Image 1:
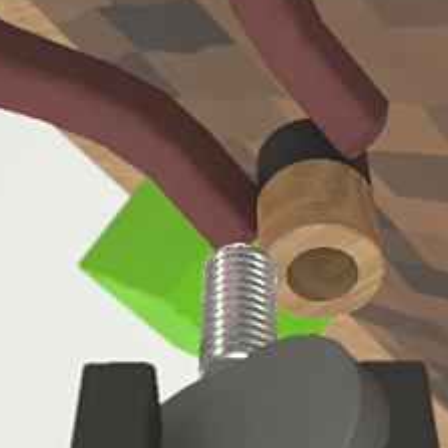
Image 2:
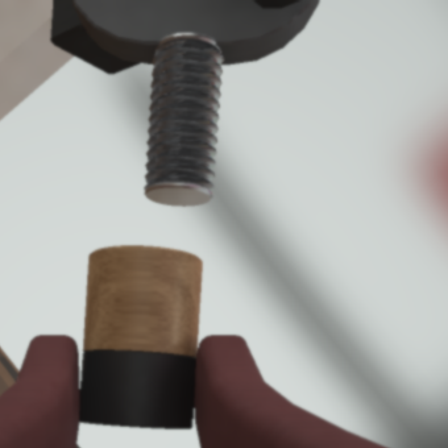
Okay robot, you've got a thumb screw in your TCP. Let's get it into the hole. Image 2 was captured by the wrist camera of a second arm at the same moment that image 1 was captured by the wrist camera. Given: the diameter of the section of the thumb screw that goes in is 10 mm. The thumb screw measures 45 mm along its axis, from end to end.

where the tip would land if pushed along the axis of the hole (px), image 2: (175, 240)
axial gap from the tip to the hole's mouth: 6.0 mm
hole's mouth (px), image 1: (322, 275)
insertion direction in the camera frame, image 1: [-0.03, -0.73, 0.68]
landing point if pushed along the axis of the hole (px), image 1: (239, 240)
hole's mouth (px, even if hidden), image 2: (145, 258)
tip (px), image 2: (178, 197)
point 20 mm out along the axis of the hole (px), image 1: (332, 377)
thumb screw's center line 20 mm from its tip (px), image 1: (238, 378)
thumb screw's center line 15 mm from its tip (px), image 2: (185, 89)
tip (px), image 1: (239, 269)
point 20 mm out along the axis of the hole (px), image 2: (153, 132)
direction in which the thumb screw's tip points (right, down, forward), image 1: [-0.02, -0.73, 0.69]
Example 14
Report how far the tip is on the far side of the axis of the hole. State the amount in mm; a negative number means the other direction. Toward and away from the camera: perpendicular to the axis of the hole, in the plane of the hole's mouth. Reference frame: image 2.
-12.9
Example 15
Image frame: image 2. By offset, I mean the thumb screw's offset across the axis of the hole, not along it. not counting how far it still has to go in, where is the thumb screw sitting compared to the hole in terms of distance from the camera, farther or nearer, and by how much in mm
nearer, 12.9 mm
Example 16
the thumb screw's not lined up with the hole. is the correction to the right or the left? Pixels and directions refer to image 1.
to the right
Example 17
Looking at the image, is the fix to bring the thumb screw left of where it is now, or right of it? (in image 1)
The fix is to bring it right.
